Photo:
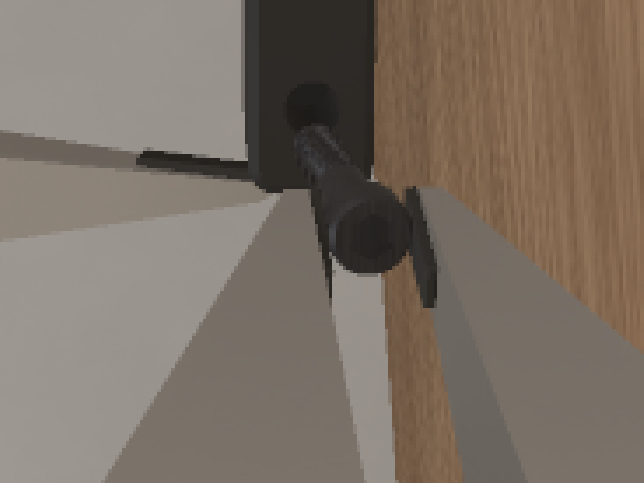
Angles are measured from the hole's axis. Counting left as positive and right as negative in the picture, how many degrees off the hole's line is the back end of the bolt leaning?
-6.7°
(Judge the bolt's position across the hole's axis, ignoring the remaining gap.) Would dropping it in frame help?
No
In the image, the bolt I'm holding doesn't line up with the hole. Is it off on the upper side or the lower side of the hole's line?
lower
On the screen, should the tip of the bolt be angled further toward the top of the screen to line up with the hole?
No
